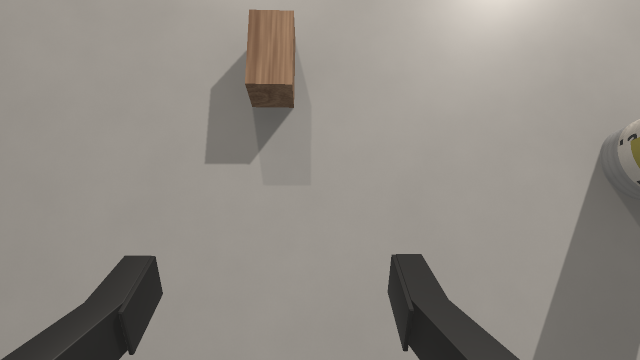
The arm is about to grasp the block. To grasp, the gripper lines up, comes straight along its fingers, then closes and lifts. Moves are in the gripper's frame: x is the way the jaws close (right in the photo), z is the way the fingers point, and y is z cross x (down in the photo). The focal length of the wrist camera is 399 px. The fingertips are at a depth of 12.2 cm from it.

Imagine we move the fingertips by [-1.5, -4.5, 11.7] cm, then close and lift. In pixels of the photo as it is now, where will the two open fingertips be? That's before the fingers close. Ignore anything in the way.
[193, 61] and [327, 62]

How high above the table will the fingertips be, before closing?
4.5 cm

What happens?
The fingers miss it, and close on air.
